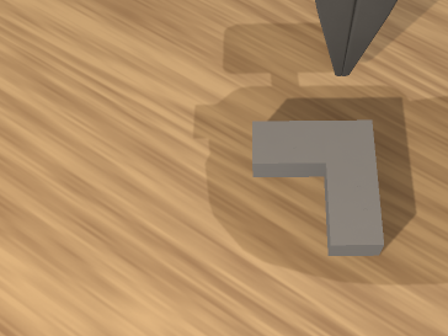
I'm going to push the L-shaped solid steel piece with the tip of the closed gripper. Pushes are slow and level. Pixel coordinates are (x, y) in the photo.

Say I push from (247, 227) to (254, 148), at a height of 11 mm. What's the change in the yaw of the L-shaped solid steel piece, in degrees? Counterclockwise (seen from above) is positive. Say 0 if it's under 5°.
-15
